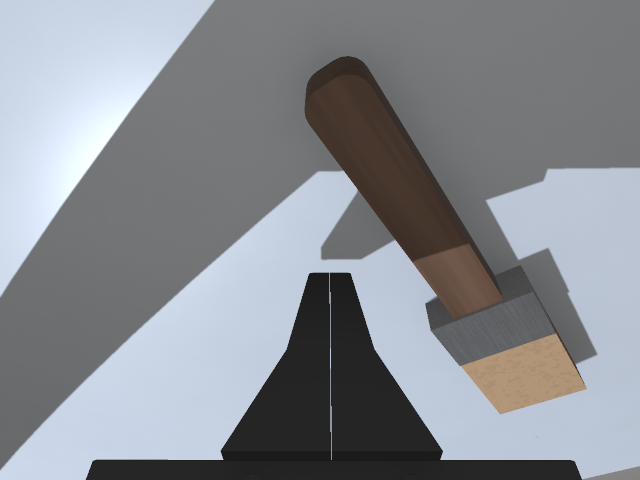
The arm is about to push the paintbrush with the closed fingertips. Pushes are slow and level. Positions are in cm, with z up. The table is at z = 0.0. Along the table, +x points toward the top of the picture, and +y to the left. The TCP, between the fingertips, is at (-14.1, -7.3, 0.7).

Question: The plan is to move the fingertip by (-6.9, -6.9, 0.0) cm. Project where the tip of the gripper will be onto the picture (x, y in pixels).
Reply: (485, 391)

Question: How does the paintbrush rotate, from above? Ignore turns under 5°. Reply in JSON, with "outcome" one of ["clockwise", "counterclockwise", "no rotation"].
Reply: {"outcome": "no rotation"}

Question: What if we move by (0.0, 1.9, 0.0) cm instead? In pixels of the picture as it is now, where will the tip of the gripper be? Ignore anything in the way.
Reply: (274, 276)
